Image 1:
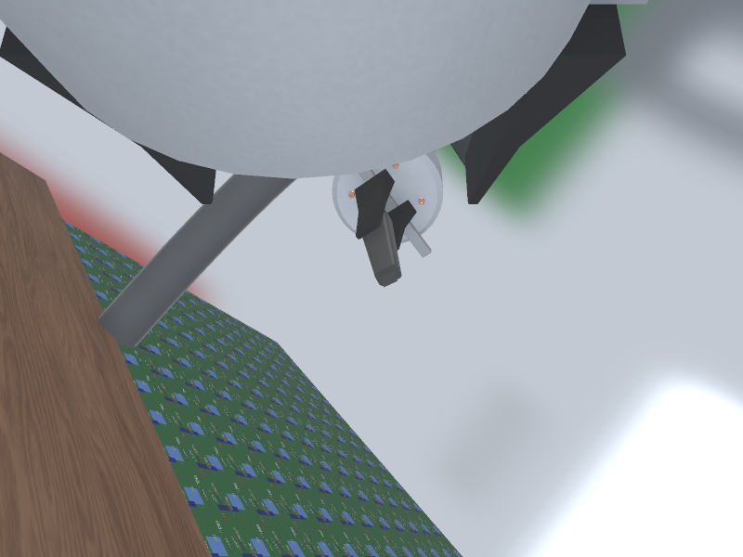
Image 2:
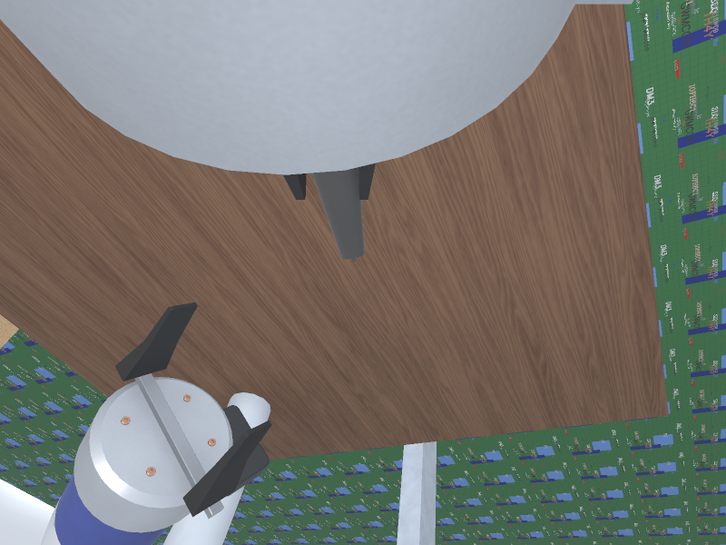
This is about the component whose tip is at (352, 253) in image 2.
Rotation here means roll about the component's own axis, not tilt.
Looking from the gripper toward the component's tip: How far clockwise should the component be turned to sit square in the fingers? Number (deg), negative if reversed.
10

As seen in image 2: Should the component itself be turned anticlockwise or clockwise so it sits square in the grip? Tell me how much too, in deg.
10° clockwise
